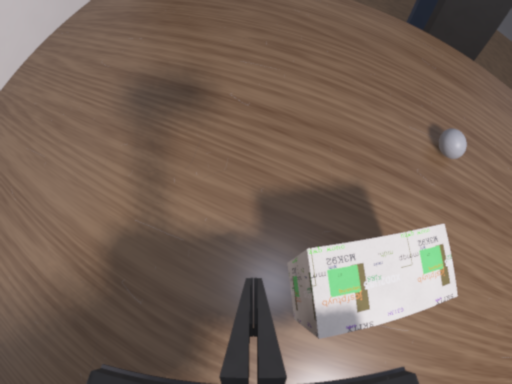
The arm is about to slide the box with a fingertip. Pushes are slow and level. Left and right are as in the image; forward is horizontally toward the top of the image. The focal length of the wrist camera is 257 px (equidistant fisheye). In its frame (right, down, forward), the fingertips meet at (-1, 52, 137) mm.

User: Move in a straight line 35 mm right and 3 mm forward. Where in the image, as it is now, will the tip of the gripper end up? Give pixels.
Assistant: (315, 277)

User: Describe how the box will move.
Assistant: It slides along with almost no turn.
